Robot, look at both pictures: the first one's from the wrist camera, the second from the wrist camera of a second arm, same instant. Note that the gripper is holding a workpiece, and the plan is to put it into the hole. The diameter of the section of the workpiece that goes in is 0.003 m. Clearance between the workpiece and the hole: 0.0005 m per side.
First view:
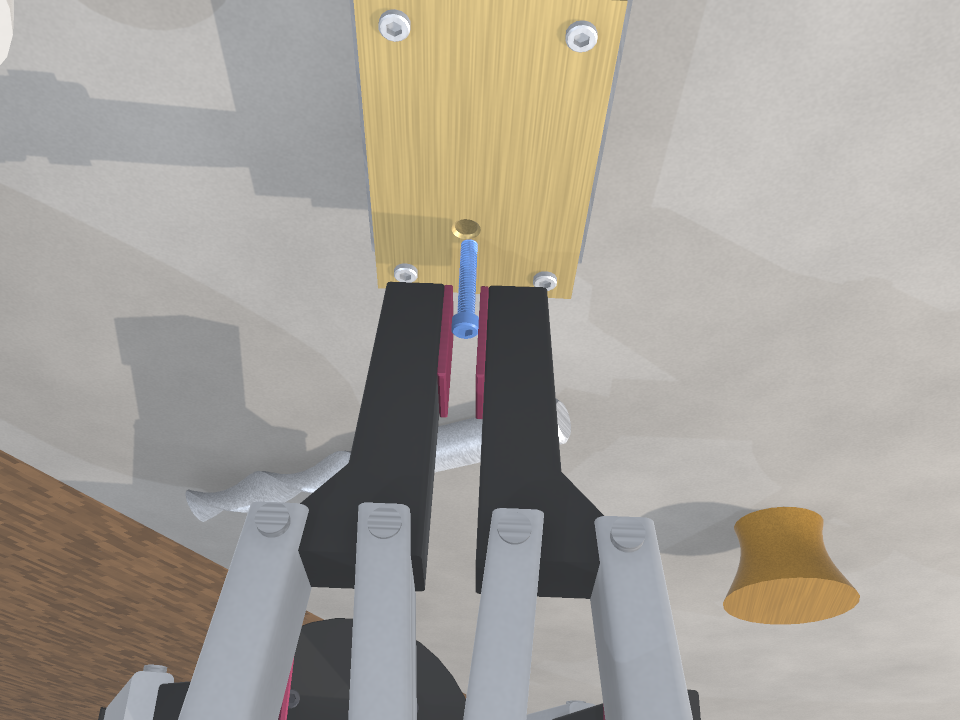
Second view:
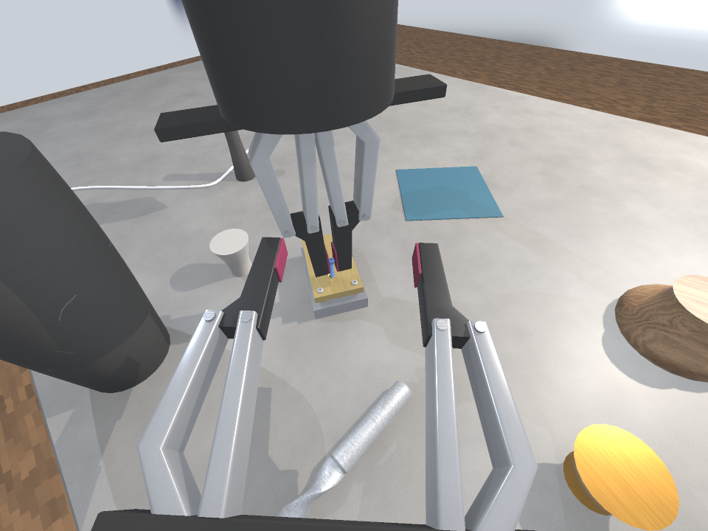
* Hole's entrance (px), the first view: [466, 229]
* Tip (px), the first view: [469, 244]
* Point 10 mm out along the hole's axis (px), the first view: [463, 273]
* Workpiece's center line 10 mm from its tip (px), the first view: [467, 290]
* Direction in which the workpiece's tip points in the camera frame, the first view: [0.03, -0.85, 0.53]
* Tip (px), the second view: [332, 276]
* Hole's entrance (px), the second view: [331, 275]
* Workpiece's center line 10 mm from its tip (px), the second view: [331, 267]
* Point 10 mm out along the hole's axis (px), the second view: [330, 266]
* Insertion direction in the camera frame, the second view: [0.04, 0.67, 0.74]
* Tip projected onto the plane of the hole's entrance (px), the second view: [332, 277]
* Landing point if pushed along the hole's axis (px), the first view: [469, 238]
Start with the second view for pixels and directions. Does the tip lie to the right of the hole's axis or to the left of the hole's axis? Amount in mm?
0.9 mm right
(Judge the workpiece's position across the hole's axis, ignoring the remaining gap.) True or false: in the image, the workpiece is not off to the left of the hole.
True
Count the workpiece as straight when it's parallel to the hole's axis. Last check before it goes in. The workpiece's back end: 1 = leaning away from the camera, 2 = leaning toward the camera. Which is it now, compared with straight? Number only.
2
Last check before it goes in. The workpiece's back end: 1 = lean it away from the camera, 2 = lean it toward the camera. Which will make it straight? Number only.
1
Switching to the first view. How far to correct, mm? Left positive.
0.7 mm
